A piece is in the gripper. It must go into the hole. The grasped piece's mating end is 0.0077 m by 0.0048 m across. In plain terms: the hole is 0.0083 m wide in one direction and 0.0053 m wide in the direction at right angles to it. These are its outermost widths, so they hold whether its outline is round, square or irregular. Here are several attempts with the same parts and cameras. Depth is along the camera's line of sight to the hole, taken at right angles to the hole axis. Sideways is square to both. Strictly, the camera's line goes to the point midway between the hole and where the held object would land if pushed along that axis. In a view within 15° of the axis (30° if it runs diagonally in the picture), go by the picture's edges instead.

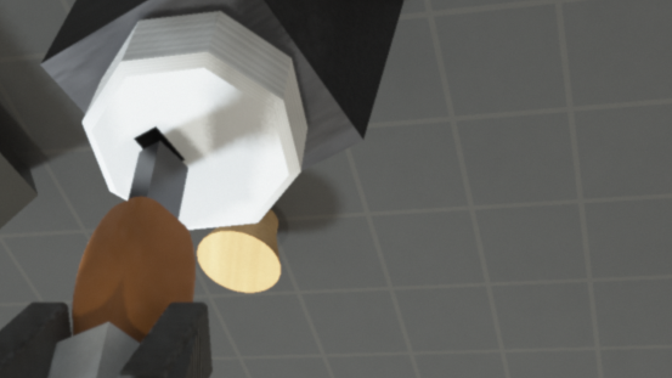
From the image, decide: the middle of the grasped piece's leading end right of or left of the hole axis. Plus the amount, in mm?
Right, 1.3 mm
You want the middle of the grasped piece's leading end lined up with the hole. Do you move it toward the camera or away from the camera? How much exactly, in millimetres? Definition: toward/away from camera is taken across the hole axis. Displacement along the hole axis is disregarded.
Toward, 0.9 mm
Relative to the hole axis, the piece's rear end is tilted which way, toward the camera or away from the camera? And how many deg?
Away, 10°
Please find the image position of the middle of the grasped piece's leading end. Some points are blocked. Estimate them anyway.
(164, 158)
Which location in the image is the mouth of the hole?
(159, 149)
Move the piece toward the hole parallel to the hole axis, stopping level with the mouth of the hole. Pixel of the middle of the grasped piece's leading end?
(165, 155)
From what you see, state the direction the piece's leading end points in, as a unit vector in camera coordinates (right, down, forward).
[0.00, -0.81, 0.59]

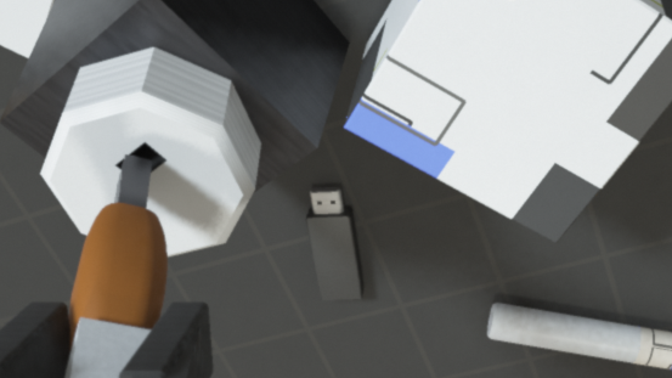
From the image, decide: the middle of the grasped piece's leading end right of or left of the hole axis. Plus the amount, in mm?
Left, 0.7 mm
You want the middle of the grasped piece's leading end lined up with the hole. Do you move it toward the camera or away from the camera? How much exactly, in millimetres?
Toward, 1.2 mm
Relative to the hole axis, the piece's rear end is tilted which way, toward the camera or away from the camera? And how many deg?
Away, 2°
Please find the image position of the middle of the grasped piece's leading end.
(134, 172)
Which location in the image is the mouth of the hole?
(141, 162)
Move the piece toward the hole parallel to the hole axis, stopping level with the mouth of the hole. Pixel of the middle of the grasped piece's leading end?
(136, 166)
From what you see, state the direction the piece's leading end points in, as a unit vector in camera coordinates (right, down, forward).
[-0.10, -0.75, 0.65]

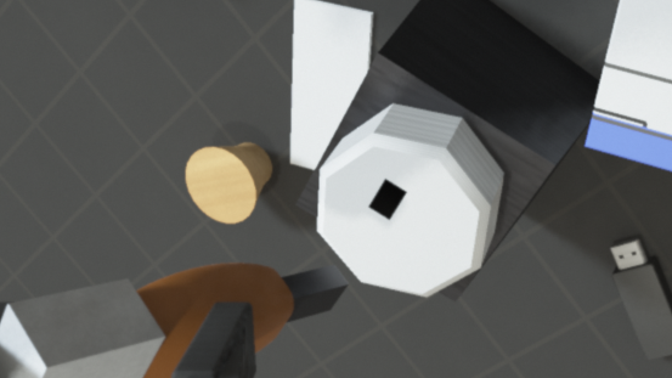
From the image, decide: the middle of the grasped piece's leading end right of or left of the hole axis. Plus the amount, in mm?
Left, 0.4 mm
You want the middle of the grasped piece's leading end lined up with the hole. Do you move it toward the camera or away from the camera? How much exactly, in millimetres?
Toward, 3.7 mm
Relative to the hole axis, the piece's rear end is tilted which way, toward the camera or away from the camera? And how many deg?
0°
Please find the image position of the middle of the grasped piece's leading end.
(333, 287)
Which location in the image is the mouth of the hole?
(387, 199)
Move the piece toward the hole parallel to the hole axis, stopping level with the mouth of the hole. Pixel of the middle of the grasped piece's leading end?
(378, 211)
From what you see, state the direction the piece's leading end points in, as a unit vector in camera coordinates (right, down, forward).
[0.66, -0.21, 0.72]

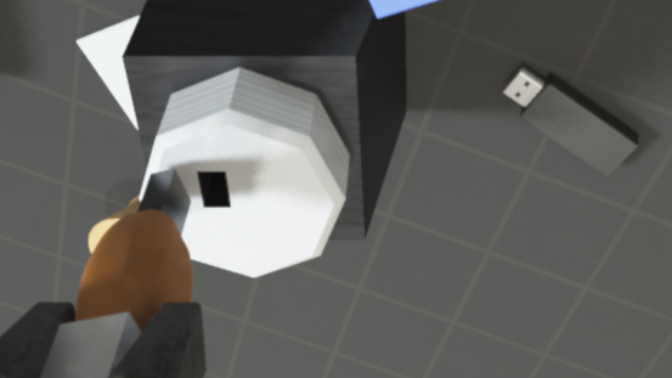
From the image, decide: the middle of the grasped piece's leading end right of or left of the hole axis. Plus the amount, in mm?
Left, 7.6 mm
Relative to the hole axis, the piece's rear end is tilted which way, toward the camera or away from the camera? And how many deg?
Away, 1°
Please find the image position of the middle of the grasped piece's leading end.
(171, 186)
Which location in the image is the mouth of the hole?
(214, 189)
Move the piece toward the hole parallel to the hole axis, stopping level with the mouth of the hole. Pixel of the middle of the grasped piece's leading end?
(173, 180)
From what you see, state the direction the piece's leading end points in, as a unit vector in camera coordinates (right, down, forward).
[0.01, -0.69, 0.72]

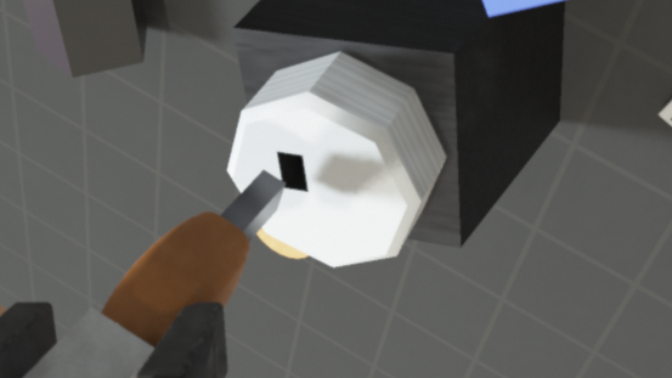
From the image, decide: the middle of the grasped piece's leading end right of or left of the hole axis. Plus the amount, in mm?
Left, 1.2 mm
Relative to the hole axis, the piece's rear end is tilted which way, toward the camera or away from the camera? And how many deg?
Away, 8°
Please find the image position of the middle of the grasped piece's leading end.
(271, 189)
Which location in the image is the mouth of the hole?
(292, 171)
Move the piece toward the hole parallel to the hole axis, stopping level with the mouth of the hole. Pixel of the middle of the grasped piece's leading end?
(286, 168)
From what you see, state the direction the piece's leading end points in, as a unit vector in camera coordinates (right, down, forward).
[0.45, -0.67, 0.60]

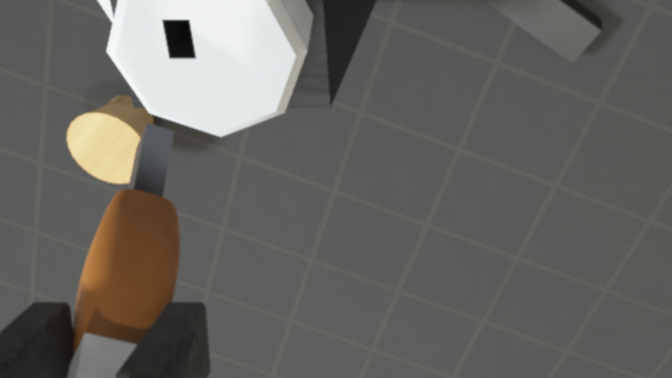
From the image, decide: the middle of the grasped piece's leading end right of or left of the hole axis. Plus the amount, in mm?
Right, 1.9 mm
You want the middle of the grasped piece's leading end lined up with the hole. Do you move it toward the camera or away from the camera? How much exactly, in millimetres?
Toward, 3.4 mm
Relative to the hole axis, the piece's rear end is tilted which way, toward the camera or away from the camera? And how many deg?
Away, 17°
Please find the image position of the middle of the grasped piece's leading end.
(155, 138)
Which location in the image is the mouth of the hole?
(179, 39)
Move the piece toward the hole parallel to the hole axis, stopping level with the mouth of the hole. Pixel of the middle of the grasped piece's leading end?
(183, 57)
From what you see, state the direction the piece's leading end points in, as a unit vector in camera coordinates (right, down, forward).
[0.03, -0.88, 0.47]

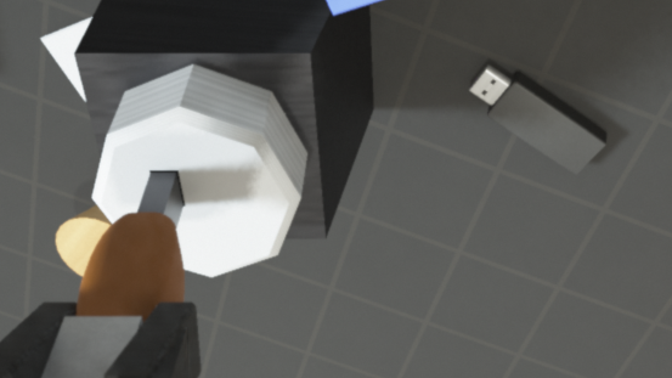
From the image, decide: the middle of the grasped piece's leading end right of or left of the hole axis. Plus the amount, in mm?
0.0 mm
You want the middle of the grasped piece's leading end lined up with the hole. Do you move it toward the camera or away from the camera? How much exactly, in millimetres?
0.0 mm
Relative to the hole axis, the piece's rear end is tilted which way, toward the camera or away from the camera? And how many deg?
0°
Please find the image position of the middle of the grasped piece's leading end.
(167, 188)
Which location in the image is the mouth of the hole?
(167, 188)
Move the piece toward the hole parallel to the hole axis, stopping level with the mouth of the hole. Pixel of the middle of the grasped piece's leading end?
(167, 188)
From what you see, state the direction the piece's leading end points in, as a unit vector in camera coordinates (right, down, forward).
[0.00, -0.68, 0.73]

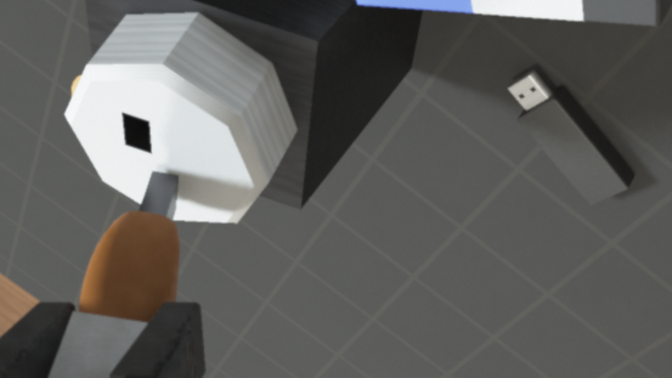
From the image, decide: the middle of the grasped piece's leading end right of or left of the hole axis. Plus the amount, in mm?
Right, 9.3 mm
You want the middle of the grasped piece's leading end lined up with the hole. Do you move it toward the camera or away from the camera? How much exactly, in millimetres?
Toward, 7.4 mm
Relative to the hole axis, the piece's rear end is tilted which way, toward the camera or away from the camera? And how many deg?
Toward, 16°
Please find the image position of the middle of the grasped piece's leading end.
(164, 188)
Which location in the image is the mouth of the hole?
(137, 133)
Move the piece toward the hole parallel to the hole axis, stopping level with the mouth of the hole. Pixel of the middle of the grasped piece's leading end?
(168, 183)
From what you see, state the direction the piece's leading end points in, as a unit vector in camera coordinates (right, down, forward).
[0.00, -0.68, 0.73]
